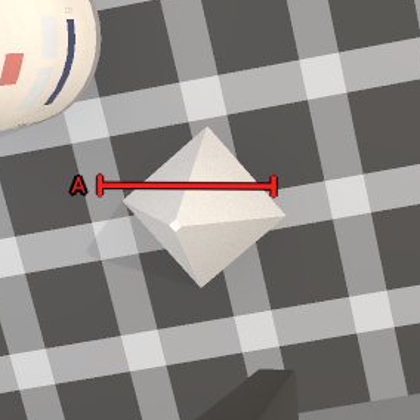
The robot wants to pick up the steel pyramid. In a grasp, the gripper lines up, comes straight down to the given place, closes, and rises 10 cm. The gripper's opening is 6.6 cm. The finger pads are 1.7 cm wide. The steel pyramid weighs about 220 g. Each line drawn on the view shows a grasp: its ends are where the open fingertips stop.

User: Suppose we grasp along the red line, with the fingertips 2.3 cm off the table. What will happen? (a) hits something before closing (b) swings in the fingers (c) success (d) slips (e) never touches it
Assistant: d
